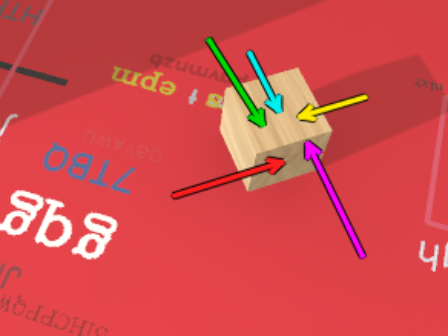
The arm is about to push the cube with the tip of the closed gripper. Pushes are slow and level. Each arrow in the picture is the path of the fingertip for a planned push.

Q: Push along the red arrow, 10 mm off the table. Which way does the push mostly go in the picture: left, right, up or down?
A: right

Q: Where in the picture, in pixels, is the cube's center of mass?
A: (272, 130)

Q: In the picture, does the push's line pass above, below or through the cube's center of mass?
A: Below it

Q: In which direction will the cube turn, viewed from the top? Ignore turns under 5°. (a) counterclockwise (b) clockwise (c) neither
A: a
